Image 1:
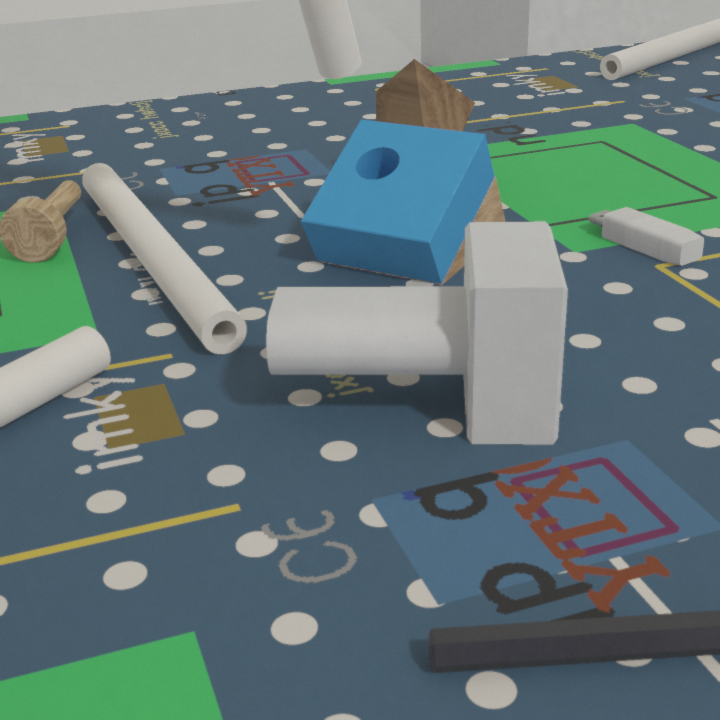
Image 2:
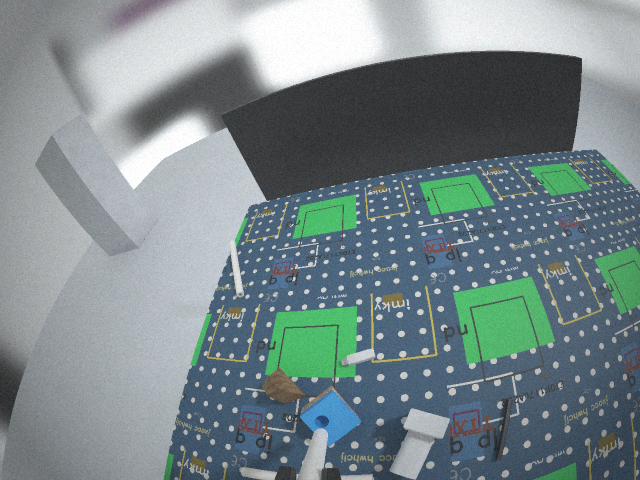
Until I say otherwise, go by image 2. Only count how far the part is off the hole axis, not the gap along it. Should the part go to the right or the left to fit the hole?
It should go to the right.
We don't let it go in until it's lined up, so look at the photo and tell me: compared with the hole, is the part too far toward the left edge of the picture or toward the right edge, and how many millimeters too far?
Toward the left edge, 0.8 mm
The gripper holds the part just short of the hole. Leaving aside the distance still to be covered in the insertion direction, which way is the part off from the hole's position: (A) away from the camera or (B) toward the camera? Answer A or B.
A
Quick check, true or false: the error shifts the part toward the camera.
False
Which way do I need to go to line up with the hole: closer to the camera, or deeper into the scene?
Closer to the camera.
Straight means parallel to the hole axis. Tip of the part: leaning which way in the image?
Right
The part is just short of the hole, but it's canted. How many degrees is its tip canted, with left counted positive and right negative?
-3°
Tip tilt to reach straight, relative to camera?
4° toward the camera.
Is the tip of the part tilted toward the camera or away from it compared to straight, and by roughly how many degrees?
Away from the camera, 4°
